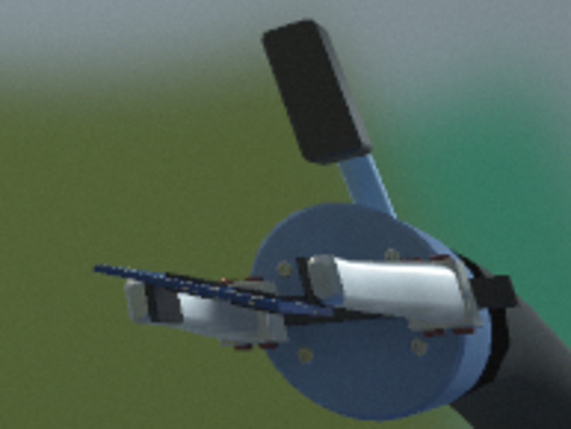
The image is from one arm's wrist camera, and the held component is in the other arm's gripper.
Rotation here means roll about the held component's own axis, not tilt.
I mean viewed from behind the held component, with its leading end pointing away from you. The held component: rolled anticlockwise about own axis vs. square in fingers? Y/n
Yes

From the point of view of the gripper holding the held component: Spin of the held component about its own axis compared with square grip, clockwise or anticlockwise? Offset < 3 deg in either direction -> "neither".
Anticlockwise

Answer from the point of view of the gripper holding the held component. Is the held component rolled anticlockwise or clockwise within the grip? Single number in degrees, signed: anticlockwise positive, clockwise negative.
17
